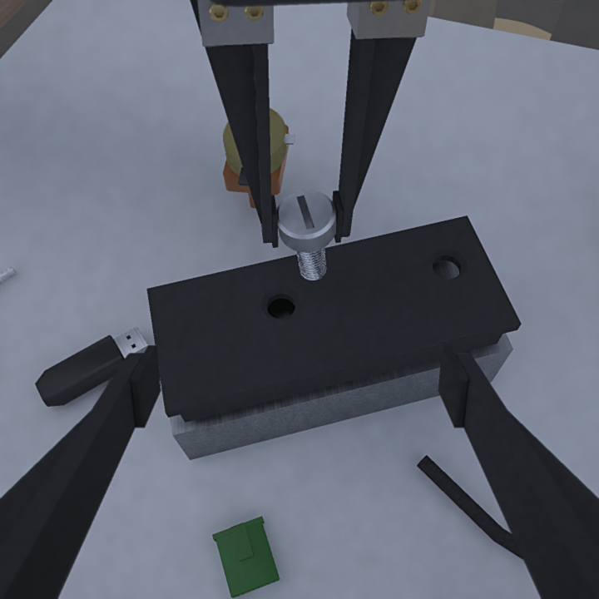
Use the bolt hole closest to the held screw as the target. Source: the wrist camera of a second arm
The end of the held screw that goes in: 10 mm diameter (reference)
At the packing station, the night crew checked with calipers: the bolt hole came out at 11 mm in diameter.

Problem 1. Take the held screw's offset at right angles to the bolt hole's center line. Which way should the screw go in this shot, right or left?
It should go left.
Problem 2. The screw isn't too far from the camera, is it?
Yes, it is.
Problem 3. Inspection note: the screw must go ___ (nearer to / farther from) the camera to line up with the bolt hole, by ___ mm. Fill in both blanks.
Nearer to, 7.0 mm
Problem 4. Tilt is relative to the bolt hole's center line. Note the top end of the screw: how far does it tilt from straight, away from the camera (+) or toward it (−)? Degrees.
-3°
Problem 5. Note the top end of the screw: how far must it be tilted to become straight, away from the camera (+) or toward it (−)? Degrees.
3°
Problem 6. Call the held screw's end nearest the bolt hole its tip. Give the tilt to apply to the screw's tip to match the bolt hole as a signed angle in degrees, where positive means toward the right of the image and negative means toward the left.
-4°
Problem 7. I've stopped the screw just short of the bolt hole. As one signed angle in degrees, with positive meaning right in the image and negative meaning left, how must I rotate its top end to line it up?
4°
